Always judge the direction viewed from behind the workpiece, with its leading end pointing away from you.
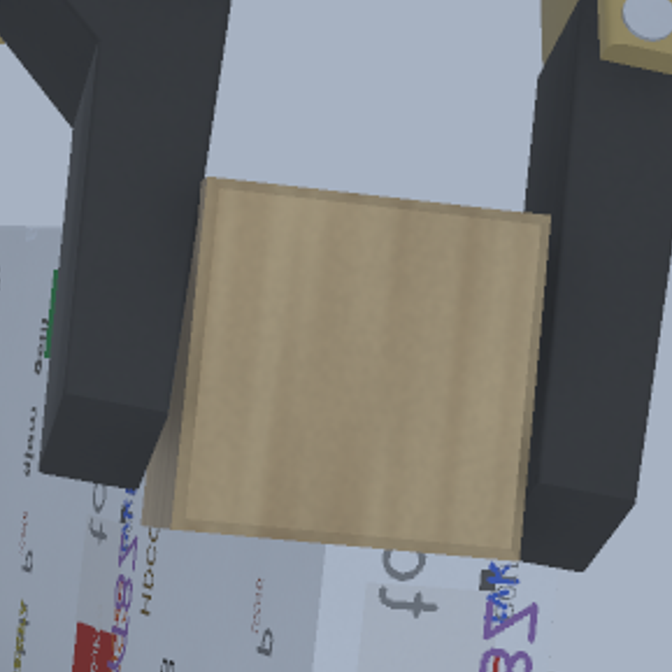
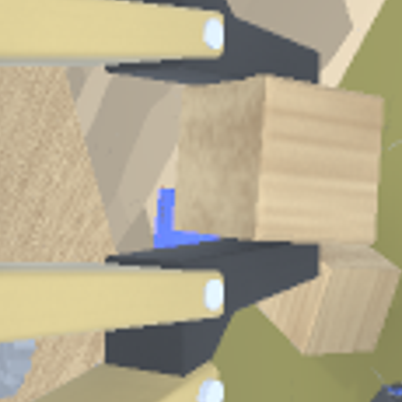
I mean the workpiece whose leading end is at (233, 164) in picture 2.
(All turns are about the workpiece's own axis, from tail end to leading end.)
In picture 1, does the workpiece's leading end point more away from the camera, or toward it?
Toward
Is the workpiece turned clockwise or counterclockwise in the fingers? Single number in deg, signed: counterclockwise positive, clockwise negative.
-5
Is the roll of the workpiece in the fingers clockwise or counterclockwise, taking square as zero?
Clockwise
